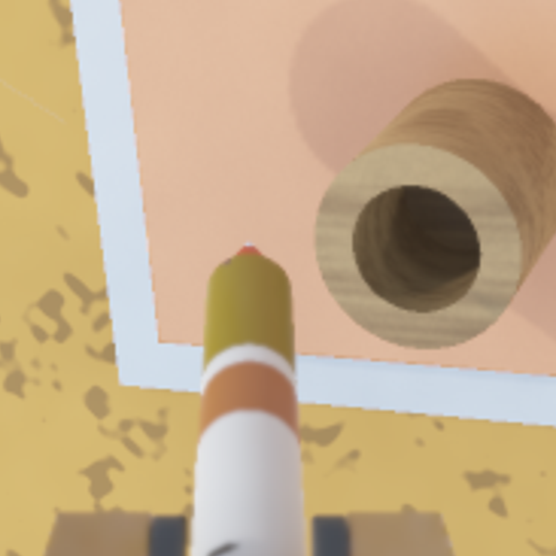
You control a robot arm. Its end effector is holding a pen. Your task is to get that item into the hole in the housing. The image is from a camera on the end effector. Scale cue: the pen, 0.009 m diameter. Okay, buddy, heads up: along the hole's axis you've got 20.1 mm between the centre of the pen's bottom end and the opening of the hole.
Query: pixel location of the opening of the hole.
(415, 250)
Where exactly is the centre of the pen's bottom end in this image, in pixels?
(249, 245)
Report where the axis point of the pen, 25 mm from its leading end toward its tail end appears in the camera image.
(249, 336)
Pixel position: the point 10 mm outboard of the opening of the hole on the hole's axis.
(390, 281)
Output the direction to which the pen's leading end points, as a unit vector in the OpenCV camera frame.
[0.00, -0.51, 0.86]
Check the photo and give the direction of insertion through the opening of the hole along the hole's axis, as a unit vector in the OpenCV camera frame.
[0.37, -0.50, 0.79]
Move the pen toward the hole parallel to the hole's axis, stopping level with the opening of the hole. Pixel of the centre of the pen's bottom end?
(310, 186)
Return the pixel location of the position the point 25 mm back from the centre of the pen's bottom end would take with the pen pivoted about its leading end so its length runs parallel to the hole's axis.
(157, 334)
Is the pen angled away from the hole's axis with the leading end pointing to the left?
Yes
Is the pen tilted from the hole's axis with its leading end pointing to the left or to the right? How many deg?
21 degrees left
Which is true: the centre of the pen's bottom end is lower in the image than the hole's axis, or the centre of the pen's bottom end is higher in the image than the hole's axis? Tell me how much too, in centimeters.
0.61 cm higher
